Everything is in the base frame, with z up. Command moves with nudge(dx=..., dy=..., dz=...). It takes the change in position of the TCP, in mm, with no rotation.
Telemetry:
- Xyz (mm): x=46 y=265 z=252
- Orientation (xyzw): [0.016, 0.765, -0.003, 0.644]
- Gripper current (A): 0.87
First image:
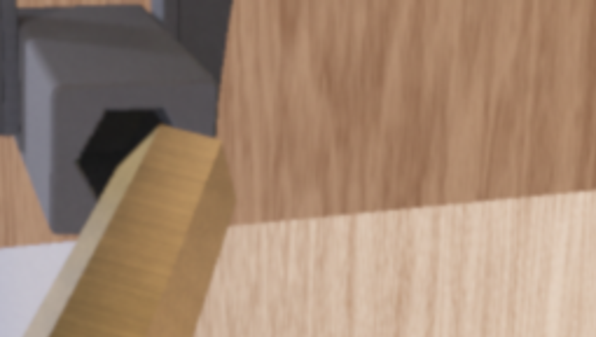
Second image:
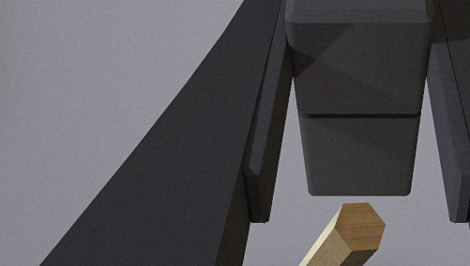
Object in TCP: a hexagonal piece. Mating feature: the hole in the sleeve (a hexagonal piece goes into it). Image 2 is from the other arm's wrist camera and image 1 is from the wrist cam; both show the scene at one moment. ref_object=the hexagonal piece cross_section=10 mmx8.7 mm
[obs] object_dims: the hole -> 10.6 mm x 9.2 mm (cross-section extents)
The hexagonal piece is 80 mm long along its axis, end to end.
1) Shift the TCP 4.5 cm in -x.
nudge(dx=-45, dy=0, dz=0)
